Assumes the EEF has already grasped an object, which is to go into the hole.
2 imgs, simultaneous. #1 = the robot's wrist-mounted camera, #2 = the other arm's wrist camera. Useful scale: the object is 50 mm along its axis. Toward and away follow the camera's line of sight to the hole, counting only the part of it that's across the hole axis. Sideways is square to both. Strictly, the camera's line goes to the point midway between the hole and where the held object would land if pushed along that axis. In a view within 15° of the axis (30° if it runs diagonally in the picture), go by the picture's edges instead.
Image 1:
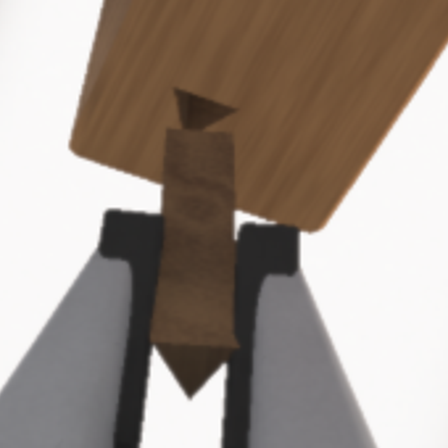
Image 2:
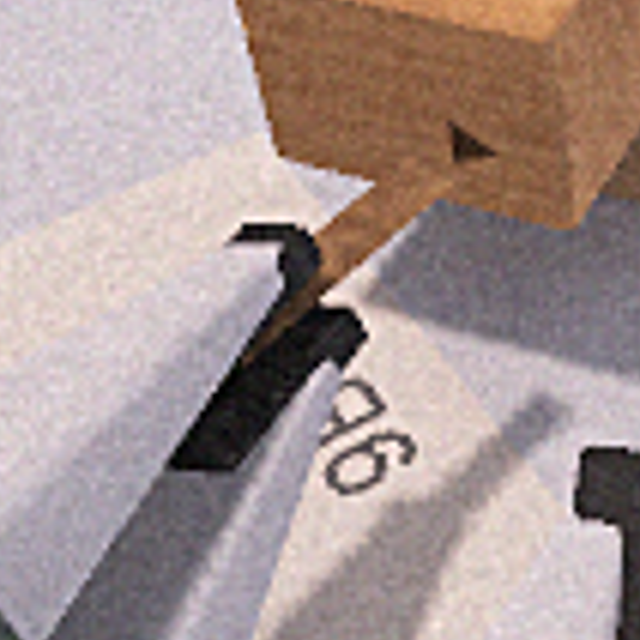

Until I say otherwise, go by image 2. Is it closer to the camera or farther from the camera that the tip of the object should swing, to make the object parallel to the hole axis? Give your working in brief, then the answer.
If it were straight, the object would be seen about 53° from end-on
It's seen about 63° from end-on
Its rear end leans 63 - 53 = 10° farther from the camera, so its tip points closer to the camera
Final answer: Farther

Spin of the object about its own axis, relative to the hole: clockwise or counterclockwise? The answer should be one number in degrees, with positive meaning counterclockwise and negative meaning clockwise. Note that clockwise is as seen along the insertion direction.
18

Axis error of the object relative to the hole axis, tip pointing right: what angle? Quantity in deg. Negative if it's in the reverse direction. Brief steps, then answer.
Tip at (432, 179)
30 mm back along its center line: (302, 290)
If it were straight, that would be at (338, 302)
The difference has a component of 36.6 px left
At about 6.4 px/mm, that's 36.6 / 6.4 = 5.7 mm
Its rear end leans asin(5.7 / 30) = 11° that way, so its tip points right
Final answer: 11

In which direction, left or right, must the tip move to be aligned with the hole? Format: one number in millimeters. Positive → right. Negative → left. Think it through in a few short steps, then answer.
Tip at (432, 179), hole at (467, 147)
Gap along the axis ≈ 9.4 mm
Pushed straight in, it lands at (458, 144)
Its miss has a component of 8.6 px left
Scale that way ≈ 5.82 px/mm
Offset = 8.6 / 5.82 = 1.5 mm
Final answer: 1.5
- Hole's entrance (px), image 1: (198, 112)
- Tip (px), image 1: (198, 147)
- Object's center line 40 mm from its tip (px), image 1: (194, 312)
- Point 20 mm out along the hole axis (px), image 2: (409, 223)
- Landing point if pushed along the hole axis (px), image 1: (203, 105)
